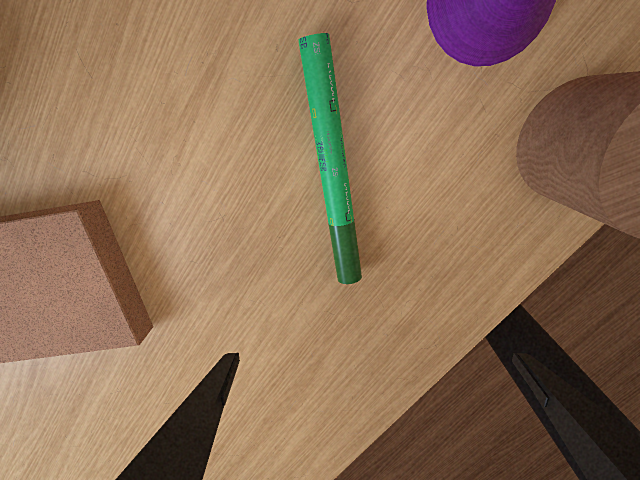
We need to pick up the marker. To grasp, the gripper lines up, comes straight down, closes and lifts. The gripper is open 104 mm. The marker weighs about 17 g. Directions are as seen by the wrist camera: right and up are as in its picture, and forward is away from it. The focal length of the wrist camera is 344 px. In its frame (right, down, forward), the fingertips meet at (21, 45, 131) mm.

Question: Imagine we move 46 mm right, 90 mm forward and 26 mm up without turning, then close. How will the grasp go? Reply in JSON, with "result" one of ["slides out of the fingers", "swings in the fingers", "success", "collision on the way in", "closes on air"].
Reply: {"result": "collision on the way in"}

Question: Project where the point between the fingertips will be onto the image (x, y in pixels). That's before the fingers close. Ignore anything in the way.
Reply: (423, 268)

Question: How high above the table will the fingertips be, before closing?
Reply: 9 mm

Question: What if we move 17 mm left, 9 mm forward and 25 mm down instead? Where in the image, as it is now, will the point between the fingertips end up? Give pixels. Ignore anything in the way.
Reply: (328, 410)

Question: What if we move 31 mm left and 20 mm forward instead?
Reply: (296, 341)
